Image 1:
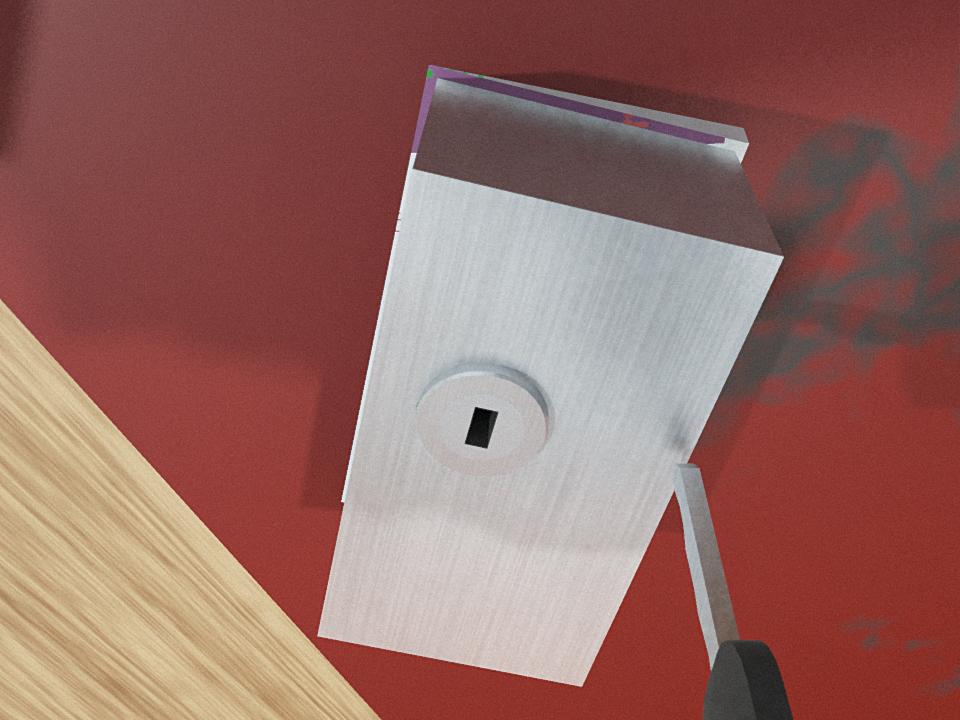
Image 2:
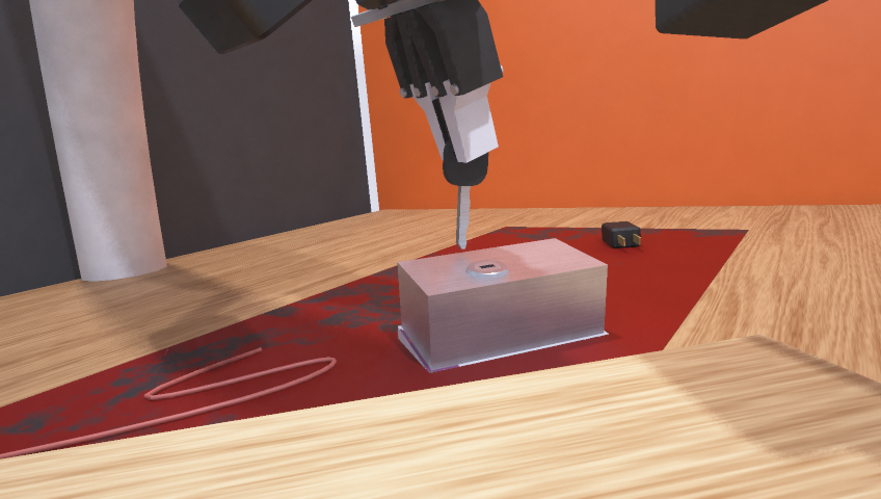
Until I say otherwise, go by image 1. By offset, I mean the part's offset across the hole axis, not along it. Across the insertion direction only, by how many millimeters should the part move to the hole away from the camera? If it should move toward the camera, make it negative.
-9 mm

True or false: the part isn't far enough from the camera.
False

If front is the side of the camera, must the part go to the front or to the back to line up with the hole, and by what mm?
To the front, 9 mm.

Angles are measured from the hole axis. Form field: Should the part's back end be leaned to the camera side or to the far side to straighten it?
The back end should be leaned 7° to the camera side.

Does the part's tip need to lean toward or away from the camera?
It needs to lean away from the camera.

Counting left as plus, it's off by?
-29 mm

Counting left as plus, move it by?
29 mm

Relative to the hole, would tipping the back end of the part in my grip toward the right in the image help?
No

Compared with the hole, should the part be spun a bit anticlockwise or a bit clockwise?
clockwise

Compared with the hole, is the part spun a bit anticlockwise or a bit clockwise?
anticlockwise

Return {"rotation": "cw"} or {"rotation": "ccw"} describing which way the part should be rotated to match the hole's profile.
{"rotation": "cw"}
